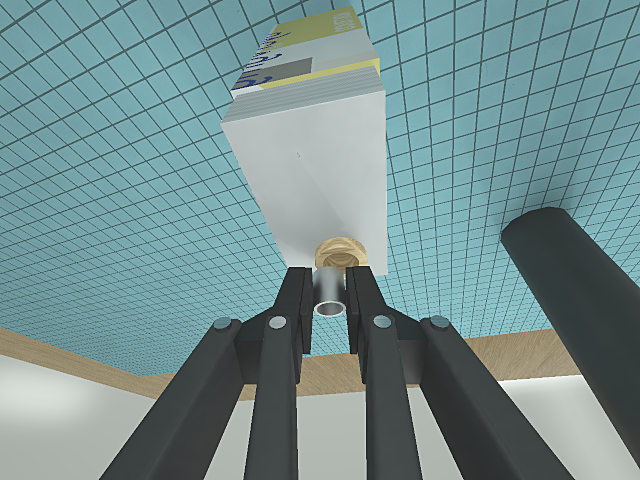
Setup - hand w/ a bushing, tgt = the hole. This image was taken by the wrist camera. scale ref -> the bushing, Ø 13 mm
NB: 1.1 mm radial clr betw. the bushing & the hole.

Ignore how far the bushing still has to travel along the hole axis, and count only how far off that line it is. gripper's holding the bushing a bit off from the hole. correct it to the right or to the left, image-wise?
to the right
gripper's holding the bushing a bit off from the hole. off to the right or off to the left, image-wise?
to the left
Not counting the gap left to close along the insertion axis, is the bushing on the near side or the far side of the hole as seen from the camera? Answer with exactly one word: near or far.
far
